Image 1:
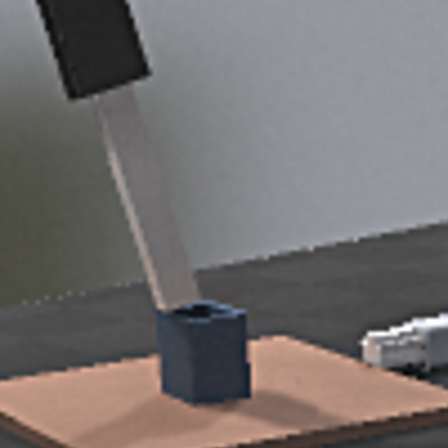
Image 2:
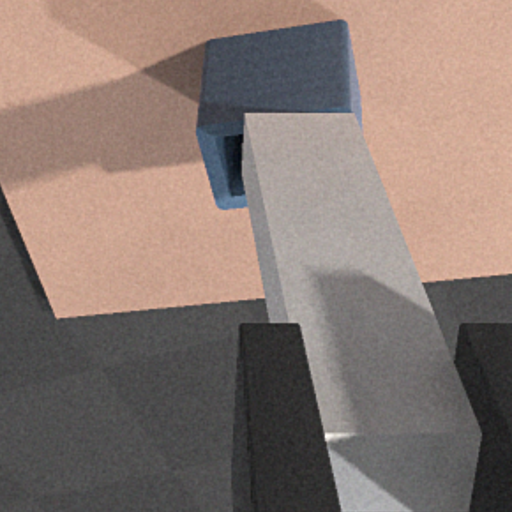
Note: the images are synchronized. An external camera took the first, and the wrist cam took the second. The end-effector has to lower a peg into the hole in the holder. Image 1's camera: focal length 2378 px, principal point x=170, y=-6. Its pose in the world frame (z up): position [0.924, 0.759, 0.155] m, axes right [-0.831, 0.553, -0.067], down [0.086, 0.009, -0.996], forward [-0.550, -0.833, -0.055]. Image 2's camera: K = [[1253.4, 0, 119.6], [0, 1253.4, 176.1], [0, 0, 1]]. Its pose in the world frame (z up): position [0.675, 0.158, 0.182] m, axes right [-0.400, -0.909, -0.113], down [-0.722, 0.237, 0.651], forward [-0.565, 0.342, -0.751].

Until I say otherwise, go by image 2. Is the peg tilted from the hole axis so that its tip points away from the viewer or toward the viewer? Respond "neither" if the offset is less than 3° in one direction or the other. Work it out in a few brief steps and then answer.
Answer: If it were straight, the peg would be seen about 39° from end-on
It's seen about 27° from end-on
Its tail end leans 39 - 27 = 12° toward the viewer, so its tip points away from the viewer
Answer: away
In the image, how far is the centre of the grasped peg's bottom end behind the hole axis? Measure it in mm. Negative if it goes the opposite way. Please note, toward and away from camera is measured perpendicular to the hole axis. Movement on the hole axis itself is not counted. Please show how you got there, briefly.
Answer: Image 2: tip at x=297, y=143, hole at x=281, y=160
Image 1: tip at x=179, y=304, hole at x=200, y=311
Let g be the gap along the axis, d the offset away from image 2's camera, and s the offset to the right in image 2
s ≈ 2.4 mm
In image 2 it looks -2.7 mm out along the axis: 0.64 g + 0.77 d - 0.01 s = -2.7
In image 1 it looks 2.4 mm out along the axis: 0.98 g + 0.05 d + 0.18 s = 2.4
Solving: g = 2.3 mm, d = -5.4 mm
Answer: -5.4
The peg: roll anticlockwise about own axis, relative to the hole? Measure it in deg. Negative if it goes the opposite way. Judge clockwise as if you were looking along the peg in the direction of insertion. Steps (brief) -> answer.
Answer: Across its tip, its midline runs from x=243, y=143 to x=351, y=143
Matched to the hole, that would run from x=244, y=155 to x=351, y=131
So it's rolled about 14° clockwise
Answer: -14
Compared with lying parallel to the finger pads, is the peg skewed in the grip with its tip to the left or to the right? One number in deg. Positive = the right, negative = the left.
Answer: 0
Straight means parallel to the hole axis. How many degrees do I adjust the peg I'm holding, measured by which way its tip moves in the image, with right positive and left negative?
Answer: 7°
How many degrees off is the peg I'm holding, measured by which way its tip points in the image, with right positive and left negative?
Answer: -7°
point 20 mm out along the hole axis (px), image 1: x=195, y=241
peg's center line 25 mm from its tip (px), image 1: x=151, y=220
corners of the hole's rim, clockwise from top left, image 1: x=166, y=309, x=206, y=303, x=235, y=313, x=194, y=319
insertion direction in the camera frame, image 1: [0.07, 1.00, 0.06]
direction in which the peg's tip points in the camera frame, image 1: [0.31, 0.95, -0.02]
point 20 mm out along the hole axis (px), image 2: x=279, y=247
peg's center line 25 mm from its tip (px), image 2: x=320, y=223
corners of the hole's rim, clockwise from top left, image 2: x=214, y=137, x=335, y=121, x=347, y=182, x=230, y=196
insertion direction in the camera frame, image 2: [0.11, -0.65, 0.75]
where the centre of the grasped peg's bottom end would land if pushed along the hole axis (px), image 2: x=297, y=134
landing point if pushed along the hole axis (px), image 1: x=179, y=312
